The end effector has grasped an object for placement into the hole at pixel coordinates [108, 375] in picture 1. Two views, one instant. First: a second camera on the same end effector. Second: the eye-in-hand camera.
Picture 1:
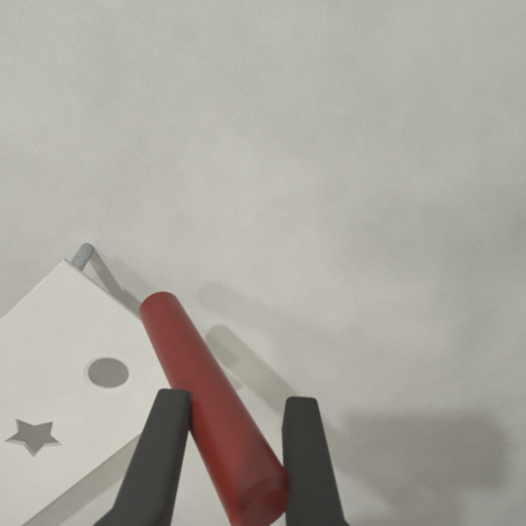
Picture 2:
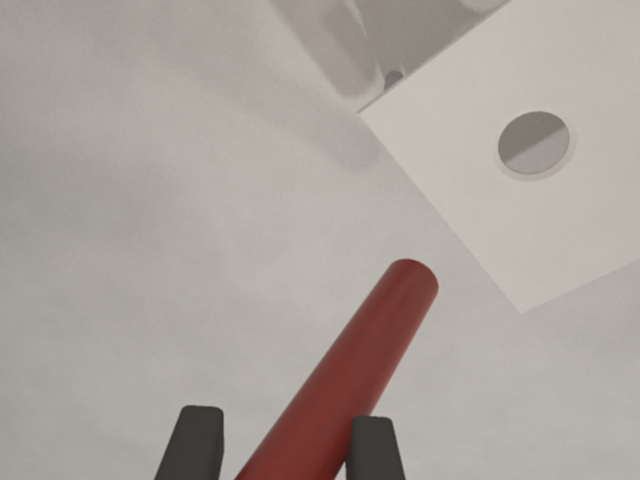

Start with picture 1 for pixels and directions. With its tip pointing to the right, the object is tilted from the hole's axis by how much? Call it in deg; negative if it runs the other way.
-19

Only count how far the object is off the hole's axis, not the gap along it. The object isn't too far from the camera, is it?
No, it isn't.

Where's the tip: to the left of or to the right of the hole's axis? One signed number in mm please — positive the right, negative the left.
11

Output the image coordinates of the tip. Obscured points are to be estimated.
(158,307)

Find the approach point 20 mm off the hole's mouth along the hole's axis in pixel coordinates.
(95,415)

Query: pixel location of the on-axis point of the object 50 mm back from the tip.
(213,411)

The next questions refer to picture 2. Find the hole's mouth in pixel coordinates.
(533,145)

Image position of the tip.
(413,279)

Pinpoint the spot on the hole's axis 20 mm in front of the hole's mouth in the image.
(554,188)

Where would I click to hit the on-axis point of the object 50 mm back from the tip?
(317,429)

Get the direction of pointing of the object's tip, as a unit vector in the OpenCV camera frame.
[0.46, -0.47, 0.75]

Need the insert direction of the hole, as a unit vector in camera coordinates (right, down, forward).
[0.13, -0.55, 0.83]

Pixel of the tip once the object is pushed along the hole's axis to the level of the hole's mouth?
(413,260)

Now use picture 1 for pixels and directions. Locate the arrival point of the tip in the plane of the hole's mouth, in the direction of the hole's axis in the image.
(161,295)

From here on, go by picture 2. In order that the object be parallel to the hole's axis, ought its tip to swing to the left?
Yes

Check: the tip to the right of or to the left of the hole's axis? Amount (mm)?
Left, 31 mm

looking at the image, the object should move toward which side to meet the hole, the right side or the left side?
the right side
